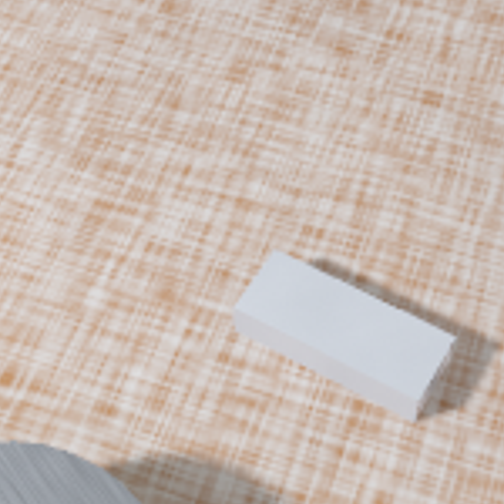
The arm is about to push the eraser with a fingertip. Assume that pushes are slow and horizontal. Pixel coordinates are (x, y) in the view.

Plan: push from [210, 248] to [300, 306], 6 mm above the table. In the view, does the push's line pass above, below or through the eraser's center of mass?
Through it

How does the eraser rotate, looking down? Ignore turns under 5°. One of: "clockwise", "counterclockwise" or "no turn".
no turn
